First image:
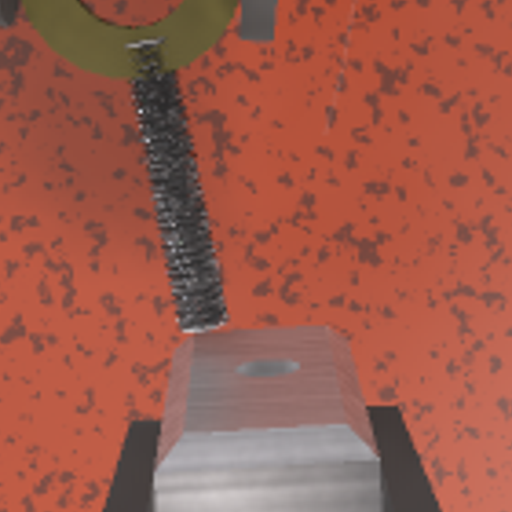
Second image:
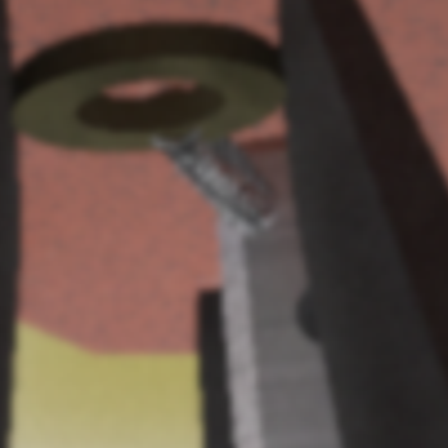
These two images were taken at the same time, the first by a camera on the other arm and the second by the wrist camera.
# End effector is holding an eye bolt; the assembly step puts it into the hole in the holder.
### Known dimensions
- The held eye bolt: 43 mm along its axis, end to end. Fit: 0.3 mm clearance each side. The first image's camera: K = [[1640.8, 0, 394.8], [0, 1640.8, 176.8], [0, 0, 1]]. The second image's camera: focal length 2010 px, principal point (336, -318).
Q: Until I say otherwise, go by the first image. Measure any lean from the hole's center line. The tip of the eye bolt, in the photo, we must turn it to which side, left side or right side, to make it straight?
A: left
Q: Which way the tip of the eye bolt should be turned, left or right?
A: It should be turned to the left.
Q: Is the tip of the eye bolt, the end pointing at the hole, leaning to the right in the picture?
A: Yes
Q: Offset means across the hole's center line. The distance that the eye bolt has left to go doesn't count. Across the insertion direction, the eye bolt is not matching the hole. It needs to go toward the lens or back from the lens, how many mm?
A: Toward the lens, 10 mm.
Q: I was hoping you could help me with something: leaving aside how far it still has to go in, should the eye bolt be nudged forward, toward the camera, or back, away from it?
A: forward
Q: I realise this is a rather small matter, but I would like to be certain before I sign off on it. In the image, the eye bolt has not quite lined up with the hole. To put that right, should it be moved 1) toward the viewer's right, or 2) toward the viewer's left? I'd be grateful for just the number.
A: 1
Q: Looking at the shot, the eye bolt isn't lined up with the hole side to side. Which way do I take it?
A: Right
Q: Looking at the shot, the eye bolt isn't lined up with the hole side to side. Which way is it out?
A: Left
